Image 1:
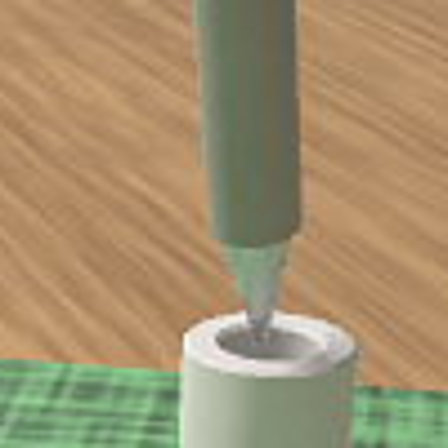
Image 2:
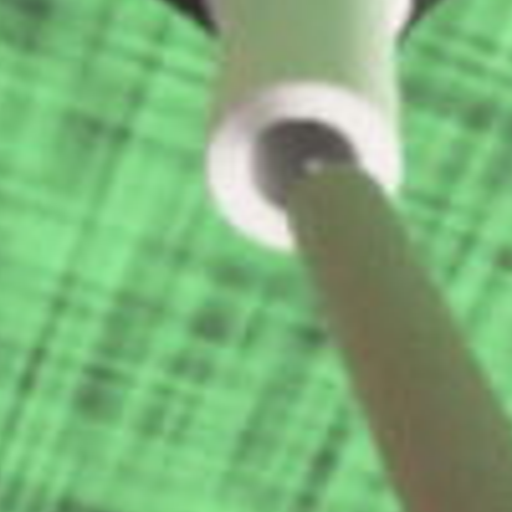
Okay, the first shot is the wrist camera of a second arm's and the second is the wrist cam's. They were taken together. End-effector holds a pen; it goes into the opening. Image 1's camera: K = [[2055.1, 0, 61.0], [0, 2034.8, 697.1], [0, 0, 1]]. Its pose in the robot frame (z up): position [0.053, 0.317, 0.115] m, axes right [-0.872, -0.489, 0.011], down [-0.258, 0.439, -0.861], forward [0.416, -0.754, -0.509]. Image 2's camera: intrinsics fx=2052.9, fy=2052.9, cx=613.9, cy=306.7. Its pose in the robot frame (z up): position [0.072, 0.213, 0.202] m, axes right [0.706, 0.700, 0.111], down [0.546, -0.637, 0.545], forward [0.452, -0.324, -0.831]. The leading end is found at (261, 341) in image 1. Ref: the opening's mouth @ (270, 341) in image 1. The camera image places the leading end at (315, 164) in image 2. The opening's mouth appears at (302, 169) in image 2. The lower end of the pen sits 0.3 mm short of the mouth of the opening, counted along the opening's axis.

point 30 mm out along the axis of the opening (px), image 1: (292, 21)
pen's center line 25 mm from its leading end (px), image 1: (249, 100)
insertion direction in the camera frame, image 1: [-0.01, 0.86, 0.51]
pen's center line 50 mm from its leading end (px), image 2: (430, 408)
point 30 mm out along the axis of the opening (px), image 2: (296, 366)
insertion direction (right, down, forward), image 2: [-0.11, -0.54, 0.83]
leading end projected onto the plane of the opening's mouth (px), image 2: (315, 162)
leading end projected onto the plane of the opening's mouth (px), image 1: (261, 344)
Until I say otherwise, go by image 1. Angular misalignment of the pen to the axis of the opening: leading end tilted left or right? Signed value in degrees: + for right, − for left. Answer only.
5.6
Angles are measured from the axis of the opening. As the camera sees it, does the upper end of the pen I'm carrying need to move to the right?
Yes
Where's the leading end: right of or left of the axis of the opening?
left
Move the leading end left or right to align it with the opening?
right
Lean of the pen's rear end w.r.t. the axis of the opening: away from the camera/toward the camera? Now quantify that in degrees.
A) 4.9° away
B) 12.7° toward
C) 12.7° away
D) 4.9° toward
B
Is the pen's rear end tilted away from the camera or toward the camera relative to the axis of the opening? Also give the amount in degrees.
toward, 12.7°
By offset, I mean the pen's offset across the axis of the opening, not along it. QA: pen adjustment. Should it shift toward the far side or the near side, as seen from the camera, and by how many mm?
Far side, 1 mm
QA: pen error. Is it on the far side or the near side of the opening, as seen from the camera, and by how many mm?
Near side, 1 mm
